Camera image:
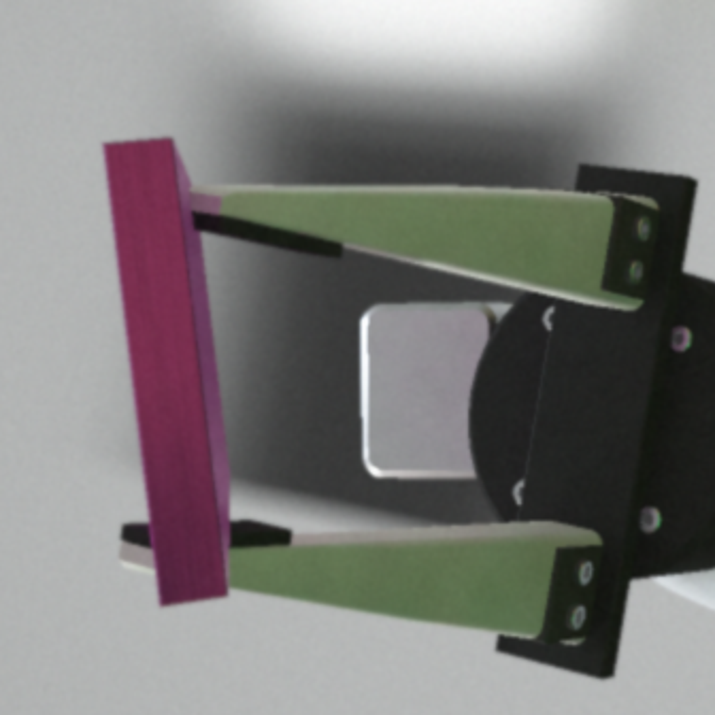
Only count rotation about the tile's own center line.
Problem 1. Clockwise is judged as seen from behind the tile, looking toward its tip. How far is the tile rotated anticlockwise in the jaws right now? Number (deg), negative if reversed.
-16
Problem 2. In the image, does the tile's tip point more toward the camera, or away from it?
toward
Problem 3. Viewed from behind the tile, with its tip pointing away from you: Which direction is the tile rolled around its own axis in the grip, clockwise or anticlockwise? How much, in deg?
clockwise, 16°
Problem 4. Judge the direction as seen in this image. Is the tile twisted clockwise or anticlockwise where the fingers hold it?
anticlockwise
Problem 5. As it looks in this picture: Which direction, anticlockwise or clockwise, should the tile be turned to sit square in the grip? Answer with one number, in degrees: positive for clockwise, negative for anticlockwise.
+16
